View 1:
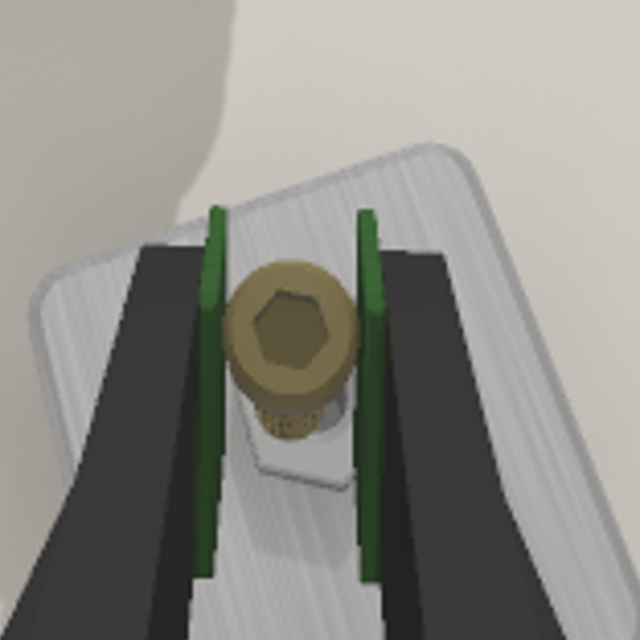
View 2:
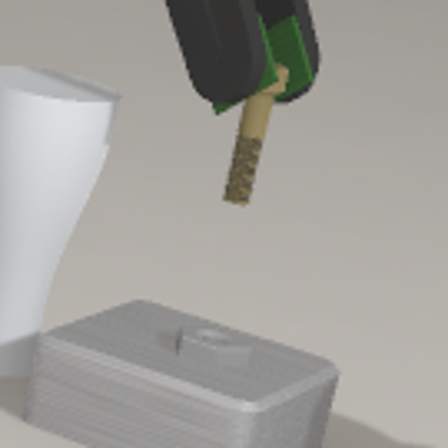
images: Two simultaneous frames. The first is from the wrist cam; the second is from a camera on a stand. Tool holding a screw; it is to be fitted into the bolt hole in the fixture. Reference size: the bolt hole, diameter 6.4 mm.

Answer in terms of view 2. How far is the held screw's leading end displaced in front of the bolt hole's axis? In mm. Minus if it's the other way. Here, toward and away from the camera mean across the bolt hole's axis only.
-5.4
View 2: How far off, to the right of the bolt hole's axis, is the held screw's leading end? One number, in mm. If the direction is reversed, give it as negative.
-2.2
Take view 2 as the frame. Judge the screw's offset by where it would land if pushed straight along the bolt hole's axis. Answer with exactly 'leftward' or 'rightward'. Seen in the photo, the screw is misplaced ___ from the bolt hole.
leftward
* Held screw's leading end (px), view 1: [289, 403]
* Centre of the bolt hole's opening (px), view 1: [315, 395]
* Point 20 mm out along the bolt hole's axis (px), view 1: [319, 356]
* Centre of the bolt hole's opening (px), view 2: [215, 336]
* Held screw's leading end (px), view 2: [235, 201]
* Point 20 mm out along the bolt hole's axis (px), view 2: [235, 247]
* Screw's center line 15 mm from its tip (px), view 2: [251, 132]
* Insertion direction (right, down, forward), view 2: [-0.16, 0.92, 0.37]
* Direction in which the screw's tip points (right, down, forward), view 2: [-0.16, 0.92, 0.37]
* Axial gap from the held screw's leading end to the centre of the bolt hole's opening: 28.4 mm
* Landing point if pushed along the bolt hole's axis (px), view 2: [206, 327]
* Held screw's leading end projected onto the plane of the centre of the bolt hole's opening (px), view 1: [289, 452]
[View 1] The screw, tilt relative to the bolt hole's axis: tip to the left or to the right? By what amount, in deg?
0°
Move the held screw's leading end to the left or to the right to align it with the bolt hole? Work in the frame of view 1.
Right
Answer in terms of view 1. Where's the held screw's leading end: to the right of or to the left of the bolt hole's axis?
Left
